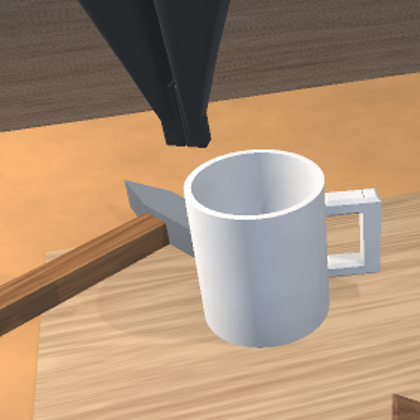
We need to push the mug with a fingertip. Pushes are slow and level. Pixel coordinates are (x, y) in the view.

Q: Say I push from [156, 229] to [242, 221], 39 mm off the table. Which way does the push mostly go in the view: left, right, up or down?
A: right

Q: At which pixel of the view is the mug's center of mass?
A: [274, 254]

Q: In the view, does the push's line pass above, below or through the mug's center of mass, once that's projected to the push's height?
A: Above it

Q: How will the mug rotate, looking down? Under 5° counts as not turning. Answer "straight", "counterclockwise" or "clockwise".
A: clockwise
